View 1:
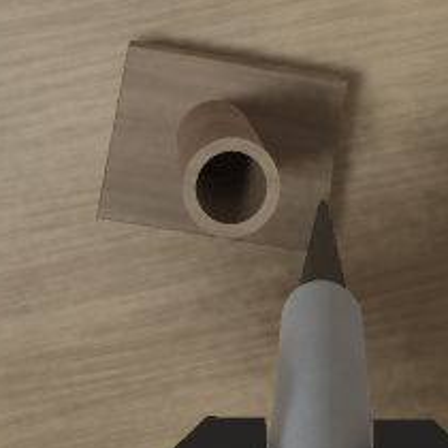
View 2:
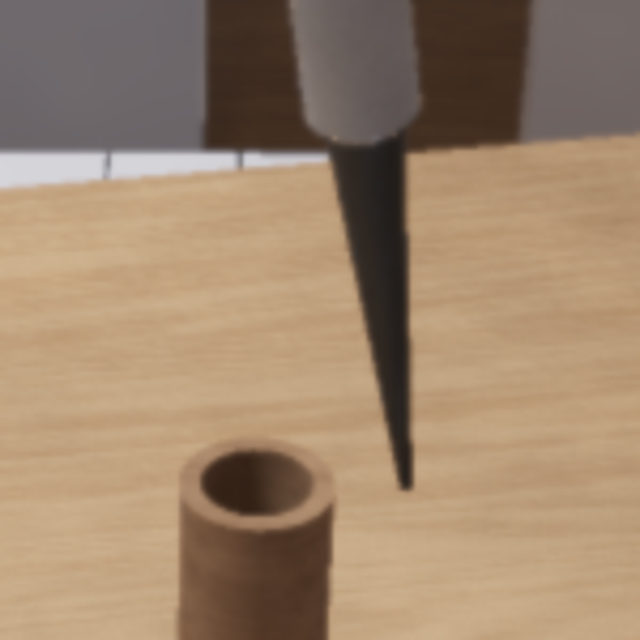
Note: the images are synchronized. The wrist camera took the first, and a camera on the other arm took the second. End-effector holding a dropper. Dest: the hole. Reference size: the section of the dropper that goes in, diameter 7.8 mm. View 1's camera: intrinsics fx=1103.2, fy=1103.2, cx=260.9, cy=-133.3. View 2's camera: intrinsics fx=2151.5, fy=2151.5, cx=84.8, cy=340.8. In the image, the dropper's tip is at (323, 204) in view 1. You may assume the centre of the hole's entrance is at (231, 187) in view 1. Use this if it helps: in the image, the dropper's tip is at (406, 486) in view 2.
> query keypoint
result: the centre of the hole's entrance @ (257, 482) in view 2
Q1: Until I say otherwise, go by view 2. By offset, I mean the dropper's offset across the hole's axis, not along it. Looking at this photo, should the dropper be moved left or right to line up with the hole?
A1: It should be moved left.

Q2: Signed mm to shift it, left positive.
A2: 15.7 mm

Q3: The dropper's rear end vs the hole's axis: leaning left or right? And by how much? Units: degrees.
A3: Left, 8°

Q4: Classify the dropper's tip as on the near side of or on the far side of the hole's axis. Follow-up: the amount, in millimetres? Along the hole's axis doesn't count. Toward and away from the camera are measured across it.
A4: Near side, 1.7 mm

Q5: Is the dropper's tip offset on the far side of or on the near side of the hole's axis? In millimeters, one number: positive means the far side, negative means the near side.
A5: -1.7

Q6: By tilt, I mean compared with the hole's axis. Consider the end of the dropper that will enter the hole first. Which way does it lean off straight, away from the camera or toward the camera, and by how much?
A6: Away from the camera, 7°
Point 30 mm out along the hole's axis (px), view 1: (244, 226)
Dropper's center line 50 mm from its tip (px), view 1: (321, 329)
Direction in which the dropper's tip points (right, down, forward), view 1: [0.06, -0.01, 1.00]
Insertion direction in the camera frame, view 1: [-0.09, 0.10, 0.99]
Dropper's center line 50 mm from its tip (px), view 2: (359, 85)
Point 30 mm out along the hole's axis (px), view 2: (263, 238)
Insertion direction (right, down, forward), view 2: [0.02, 0.84, 0.54]
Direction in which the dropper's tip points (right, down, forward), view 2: [0.18, 0.77, 0.61]
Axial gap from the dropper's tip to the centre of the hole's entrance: 1.8 mm
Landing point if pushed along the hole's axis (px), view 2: (405, 500)
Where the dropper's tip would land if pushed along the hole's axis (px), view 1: (321, 202)

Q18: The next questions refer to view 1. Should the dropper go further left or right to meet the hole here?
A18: left

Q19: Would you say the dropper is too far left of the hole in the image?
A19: No
